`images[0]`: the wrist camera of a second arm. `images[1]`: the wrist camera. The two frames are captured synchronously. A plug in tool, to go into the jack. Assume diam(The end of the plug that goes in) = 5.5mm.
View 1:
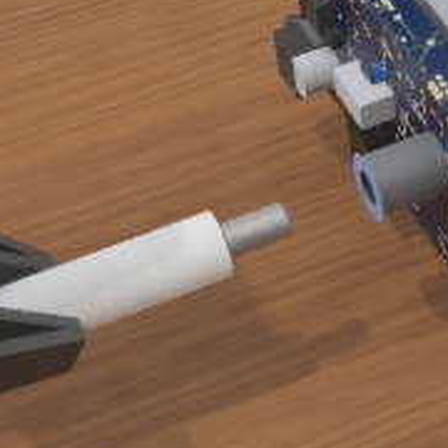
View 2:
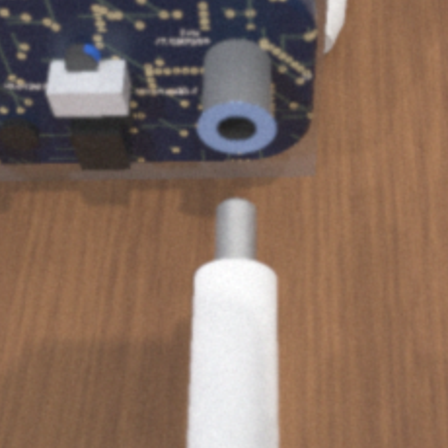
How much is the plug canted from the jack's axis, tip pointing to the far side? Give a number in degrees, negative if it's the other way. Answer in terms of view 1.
0
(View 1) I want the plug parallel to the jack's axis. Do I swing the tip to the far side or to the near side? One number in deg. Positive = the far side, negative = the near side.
0
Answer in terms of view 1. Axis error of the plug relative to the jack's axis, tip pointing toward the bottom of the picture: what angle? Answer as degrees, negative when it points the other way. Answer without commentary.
0
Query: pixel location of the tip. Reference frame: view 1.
(289, 217)
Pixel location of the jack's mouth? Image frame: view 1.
(368, 187)
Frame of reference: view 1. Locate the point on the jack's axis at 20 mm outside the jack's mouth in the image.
(245, 233)
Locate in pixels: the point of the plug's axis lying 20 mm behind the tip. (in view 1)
(162, 265)
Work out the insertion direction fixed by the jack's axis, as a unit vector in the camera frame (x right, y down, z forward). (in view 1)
[0.89, -0.33, 0.32]
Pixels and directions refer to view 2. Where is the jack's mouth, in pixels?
(236, 128)
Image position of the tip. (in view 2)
(236, 206)
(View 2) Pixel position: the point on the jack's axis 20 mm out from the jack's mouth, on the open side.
(235, 251)
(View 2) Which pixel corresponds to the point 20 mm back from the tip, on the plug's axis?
(234, 345)
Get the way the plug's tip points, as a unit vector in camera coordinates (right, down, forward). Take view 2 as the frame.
[0.00, -0.89, 0.46]
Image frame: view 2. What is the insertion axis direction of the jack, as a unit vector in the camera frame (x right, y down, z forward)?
[0.00, -0.89, 0.46]
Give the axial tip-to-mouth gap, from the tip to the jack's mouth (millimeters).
13.1
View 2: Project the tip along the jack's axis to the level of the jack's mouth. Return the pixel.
(237, 128)
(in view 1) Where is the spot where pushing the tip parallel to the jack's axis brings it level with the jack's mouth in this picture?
(368, 187)
